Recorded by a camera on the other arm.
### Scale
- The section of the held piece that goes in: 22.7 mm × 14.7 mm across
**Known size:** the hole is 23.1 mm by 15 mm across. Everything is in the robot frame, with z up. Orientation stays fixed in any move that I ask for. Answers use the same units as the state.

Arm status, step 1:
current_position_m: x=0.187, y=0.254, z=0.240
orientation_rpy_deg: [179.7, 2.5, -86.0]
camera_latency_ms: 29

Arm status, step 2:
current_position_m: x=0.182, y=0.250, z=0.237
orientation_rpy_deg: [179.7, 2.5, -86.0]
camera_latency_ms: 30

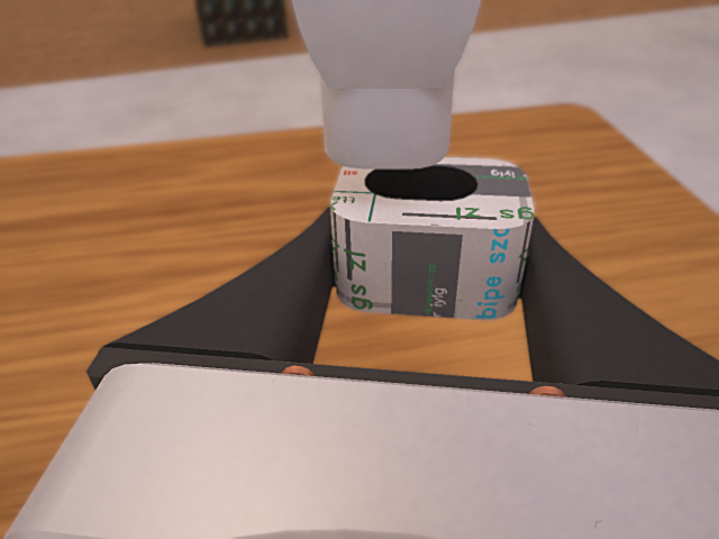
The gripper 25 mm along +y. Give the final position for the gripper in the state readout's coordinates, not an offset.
x=0.182, y=0.275, z=0.237

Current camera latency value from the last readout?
30 ms

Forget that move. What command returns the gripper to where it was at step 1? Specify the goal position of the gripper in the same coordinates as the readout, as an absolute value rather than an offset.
x=0.187, y=0.254, z=0.240
